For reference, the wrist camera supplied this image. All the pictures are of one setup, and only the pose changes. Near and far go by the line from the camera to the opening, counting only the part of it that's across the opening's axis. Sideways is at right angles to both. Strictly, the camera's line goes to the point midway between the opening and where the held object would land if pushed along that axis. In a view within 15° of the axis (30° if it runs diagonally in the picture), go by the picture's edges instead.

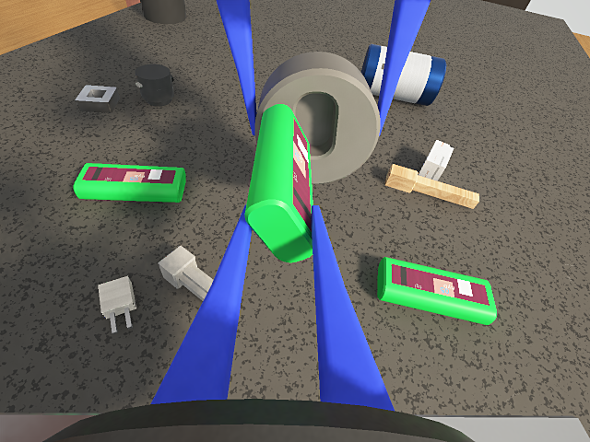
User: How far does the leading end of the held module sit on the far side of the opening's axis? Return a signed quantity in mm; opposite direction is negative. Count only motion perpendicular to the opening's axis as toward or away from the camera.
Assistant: -3
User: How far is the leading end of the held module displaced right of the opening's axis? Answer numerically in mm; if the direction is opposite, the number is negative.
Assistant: -15
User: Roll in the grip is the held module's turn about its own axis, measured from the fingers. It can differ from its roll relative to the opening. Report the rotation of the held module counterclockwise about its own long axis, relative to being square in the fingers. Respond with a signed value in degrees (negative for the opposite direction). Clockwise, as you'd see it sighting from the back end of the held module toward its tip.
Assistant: 27.3
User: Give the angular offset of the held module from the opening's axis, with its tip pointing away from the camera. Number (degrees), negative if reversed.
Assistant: 0.0

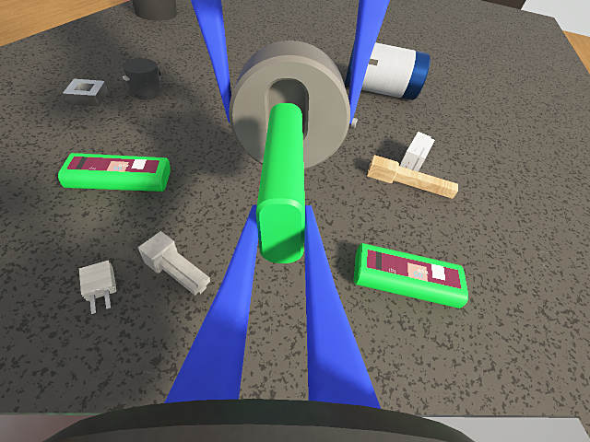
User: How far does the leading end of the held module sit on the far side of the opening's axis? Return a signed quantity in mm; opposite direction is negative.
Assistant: 0
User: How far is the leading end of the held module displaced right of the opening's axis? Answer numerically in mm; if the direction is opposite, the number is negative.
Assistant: 0
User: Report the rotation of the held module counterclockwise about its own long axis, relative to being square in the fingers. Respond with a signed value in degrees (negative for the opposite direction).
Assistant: 0.0
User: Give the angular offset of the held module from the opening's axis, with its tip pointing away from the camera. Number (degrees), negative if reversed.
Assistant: 0.0

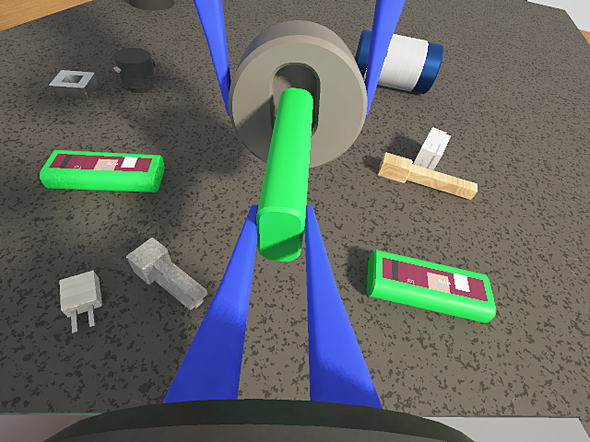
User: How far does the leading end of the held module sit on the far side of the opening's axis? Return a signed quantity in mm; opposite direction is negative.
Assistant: 5
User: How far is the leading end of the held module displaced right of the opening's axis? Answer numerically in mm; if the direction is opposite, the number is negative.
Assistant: 0
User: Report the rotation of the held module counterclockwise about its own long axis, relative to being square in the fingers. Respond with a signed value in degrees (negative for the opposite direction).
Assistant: -3.5
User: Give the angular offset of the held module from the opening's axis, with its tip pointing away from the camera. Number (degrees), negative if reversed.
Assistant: -7.4

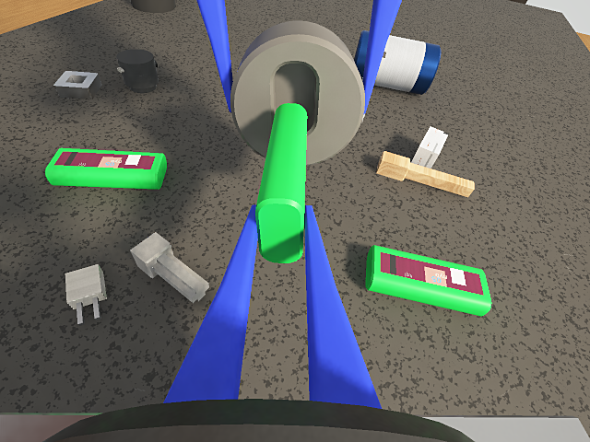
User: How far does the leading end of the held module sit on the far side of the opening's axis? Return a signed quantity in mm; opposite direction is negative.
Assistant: 13
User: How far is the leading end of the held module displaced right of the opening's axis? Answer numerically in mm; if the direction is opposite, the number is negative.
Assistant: -2
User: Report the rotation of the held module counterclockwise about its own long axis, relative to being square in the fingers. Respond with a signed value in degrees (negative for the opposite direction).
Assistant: 0.0
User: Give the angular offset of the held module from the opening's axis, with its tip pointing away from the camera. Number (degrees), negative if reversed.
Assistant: 0.0

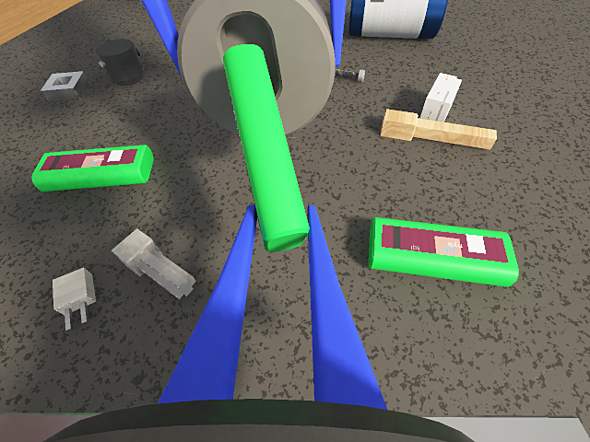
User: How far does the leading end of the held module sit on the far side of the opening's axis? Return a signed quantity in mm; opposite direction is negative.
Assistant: 1
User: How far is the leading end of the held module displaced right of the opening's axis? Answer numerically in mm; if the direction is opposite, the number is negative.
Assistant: -2
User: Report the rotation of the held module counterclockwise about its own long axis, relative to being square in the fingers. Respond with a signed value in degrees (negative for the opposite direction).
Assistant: -3.7
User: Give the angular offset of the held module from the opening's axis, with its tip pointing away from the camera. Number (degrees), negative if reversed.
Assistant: -22.8
